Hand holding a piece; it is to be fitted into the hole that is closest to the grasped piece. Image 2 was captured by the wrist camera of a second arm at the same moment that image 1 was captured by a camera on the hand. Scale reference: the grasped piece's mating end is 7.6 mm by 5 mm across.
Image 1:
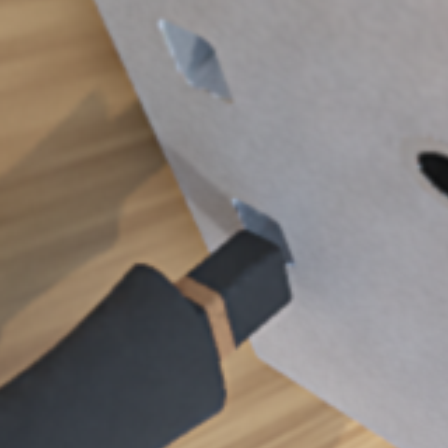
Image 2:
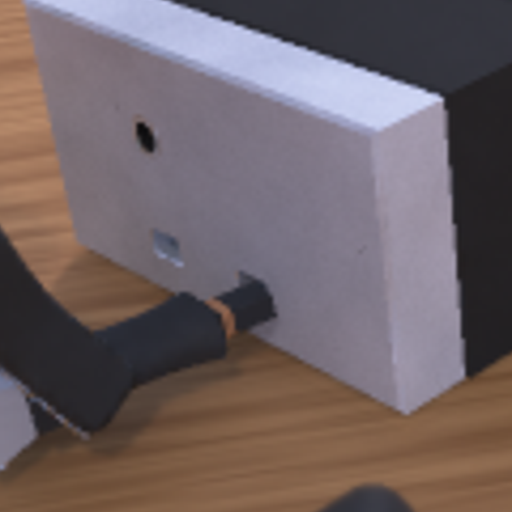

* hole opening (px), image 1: [263, 232]
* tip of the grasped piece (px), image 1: [267, 264]
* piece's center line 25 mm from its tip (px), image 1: [74, 425]
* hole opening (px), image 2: [253, 289]
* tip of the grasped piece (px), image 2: [264, 299]
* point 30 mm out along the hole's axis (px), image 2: [114, 364]
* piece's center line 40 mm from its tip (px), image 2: [50, 385]
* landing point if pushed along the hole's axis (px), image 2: [268, 297]
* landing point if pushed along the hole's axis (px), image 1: [273, 257]
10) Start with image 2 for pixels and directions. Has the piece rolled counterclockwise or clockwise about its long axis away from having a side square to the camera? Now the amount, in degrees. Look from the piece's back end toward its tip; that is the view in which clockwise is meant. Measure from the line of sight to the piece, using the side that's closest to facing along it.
Can't tell exactly from this view: somewhere between 51.0° clockwise and 6.0° clockwise. I'd look again from closer, or from another side.
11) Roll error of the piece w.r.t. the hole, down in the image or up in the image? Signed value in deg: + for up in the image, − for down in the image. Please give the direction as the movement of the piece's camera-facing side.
7.0
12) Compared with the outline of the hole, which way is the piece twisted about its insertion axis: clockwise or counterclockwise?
It's twisted counterclockwise.
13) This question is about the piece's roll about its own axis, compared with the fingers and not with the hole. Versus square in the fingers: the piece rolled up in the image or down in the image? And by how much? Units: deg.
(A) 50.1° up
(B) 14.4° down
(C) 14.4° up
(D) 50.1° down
B
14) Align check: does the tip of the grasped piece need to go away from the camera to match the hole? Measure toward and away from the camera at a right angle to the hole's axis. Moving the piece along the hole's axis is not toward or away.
yes
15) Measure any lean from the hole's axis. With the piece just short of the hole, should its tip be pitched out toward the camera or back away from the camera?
Back away from the camera
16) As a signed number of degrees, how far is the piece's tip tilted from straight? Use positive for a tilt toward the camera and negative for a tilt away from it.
+10.2°
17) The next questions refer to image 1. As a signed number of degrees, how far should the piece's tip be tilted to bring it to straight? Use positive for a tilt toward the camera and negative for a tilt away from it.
+10.0°
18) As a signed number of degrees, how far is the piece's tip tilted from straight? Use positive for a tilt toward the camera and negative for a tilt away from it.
-10.0°
